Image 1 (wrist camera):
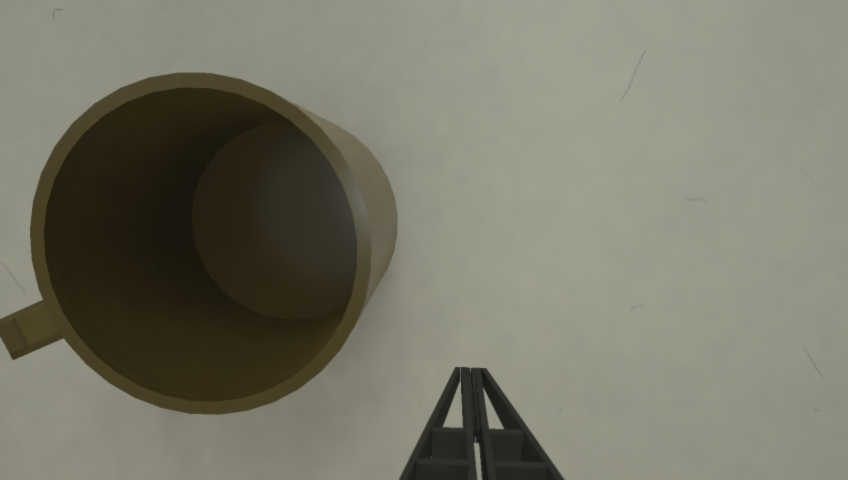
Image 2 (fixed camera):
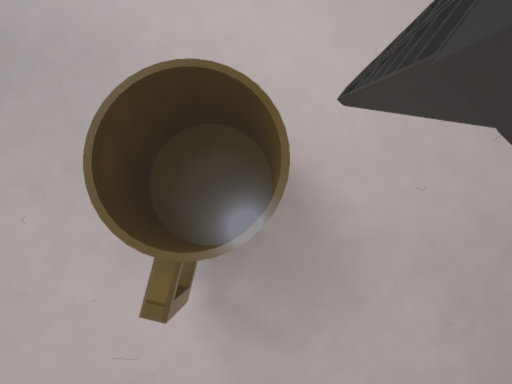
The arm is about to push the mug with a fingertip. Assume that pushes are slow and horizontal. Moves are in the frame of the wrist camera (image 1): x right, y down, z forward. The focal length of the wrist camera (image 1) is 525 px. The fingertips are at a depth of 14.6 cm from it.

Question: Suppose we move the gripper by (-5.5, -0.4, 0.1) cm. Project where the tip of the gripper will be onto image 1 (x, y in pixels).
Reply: (275, 359)

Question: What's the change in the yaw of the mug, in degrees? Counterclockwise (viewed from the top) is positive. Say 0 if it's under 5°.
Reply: -16

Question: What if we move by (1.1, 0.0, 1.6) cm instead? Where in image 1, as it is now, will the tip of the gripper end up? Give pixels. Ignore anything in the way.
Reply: (501, 360)

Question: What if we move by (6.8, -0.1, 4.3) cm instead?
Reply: (648, 341)

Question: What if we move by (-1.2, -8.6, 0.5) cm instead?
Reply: (428, 71)
